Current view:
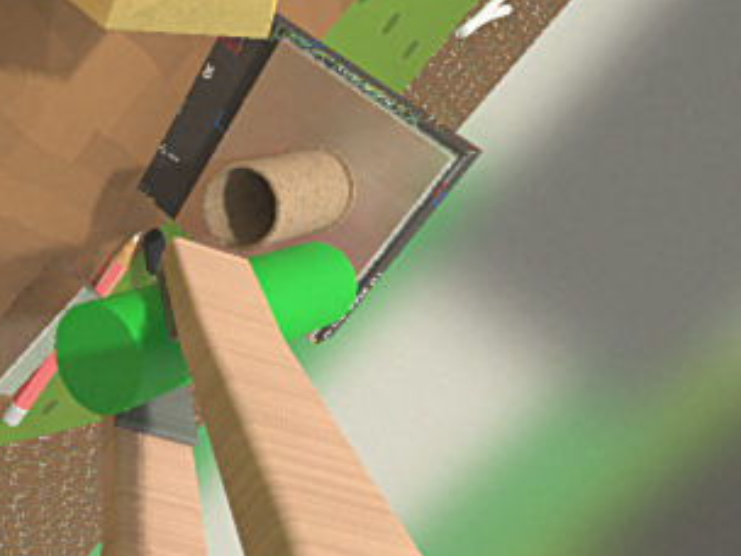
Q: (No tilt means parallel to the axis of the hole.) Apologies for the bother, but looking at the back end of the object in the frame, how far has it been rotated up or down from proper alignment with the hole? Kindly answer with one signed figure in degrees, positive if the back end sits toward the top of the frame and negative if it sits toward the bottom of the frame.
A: +2°
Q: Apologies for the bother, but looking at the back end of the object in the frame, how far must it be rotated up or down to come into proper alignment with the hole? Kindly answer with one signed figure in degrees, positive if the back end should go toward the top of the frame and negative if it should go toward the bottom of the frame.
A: -2°
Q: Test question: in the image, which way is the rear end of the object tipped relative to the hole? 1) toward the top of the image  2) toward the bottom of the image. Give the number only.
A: 1
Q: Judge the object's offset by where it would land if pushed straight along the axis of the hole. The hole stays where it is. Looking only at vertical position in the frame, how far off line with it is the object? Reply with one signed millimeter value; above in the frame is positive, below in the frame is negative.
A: -29 mm
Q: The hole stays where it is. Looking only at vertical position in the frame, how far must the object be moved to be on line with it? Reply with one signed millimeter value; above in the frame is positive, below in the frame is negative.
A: +29 mm
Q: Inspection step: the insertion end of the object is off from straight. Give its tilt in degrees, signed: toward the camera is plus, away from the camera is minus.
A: 2°
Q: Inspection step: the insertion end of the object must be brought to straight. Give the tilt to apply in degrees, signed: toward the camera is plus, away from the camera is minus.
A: -2°
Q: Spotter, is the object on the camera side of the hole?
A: Yes
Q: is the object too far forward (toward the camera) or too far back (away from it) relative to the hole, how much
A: too far forward, 20 mm
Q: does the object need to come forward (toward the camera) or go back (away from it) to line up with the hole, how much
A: back, 20 mm
